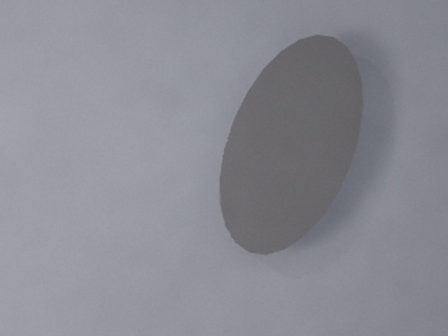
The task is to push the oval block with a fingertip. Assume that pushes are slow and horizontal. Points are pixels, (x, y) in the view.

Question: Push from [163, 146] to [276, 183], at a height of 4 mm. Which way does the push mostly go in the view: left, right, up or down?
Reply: right

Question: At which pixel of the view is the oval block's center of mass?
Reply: [289, 144]

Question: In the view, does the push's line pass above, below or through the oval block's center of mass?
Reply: Below it

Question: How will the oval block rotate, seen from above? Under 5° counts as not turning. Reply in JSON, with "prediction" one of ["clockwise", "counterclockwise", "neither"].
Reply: {"prediction": "counterclockwise"}
